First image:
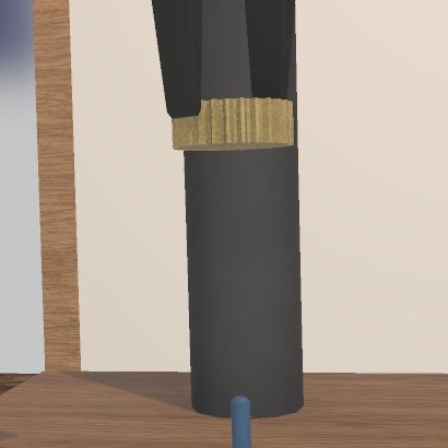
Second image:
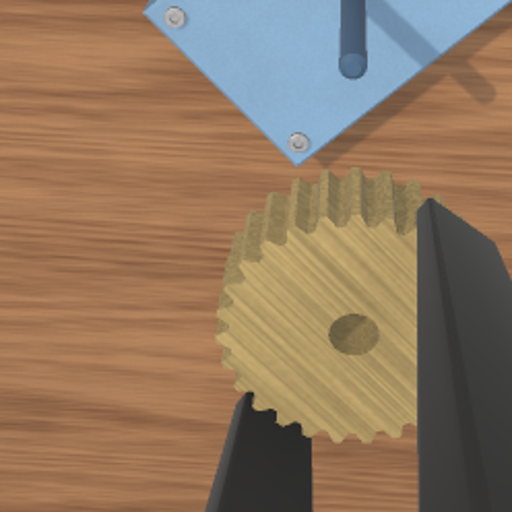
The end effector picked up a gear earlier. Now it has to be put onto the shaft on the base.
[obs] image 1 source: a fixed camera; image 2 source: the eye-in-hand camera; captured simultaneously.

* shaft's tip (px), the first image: [240, 397]
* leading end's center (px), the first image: [232, 146]
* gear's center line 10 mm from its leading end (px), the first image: [231, 111]
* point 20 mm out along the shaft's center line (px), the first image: [238, 327]
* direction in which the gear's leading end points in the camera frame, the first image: [0.03, 1.00, 0.04]
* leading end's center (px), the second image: [353, 280]
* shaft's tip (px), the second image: [353, 69]
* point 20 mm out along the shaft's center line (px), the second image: [352, 114]
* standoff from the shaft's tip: 71.5 mm
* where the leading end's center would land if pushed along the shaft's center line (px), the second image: [354, 68]
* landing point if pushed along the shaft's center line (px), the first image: [239, 397]

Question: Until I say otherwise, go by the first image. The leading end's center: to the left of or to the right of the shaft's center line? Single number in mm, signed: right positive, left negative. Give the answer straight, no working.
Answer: -0.3

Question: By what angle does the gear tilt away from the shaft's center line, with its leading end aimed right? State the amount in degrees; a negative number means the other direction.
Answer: 0

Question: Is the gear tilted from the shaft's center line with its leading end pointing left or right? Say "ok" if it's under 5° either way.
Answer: ok
